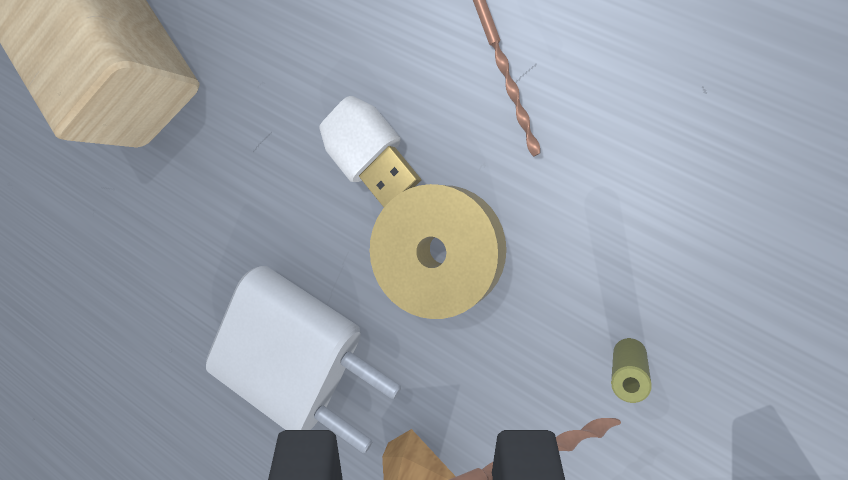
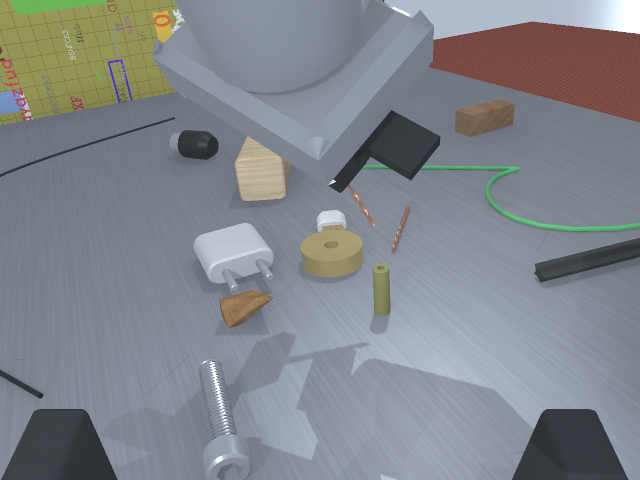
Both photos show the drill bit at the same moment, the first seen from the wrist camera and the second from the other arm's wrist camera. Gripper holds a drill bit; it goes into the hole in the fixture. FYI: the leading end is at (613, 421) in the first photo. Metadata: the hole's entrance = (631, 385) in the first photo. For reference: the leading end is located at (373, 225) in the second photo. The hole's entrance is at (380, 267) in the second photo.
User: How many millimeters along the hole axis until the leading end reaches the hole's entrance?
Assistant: 21.3 mm
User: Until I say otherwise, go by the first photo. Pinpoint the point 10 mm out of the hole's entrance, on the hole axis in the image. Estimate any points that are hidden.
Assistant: (631, 401)
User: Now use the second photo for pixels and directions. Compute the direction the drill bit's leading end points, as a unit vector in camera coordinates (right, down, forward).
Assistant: [0.54, 0.84, 0.10]
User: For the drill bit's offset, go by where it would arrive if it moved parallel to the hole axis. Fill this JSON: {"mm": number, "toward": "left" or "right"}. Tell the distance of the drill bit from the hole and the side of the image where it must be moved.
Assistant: {"mm": 2.5, "toward": "right"}
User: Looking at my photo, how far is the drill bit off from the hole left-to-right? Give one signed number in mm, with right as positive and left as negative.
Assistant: -2.5 mm
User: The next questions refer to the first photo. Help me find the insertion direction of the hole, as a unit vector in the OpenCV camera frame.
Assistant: [0.35, -0.09, 0.93]
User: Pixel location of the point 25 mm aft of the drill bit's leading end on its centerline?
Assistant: (508, 467)
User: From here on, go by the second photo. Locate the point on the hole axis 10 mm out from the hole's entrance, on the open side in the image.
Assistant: (380, 249)
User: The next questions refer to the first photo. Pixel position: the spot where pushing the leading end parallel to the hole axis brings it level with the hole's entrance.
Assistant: (615, 383)
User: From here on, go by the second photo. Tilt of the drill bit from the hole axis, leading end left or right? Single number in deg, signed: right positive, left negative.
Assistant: 29
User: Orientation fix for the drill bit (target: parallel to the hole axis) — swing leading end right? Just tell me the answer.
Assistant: no
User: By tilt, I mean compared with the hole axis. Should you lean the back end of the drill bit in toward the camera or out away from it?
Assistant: toward
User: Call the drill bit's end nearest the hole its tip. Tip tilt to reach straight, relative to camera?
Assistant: 19° away from the camera.
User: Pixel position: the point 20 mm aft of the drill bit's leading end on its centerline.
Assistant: (349, 187)
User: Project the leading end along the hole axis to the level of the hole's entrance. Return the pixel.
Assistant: (375, 265)
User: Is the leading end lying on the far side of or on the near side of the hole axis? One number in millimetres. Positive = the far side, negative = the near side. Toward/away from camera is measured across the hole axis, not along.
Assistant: 1.7
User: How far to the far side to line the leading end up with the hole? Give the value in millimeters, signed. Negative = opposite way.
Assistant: -1.7
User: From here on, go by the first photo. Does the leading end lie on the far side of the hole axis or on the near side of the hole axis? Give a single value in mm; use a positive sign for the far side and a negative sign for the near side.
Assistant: -0.1
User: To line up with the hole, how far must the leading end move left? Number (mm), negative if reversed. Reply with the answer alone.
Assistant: -3.0
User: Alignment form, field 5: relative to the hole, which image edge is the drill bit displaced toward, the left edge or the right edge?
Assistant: Left edge
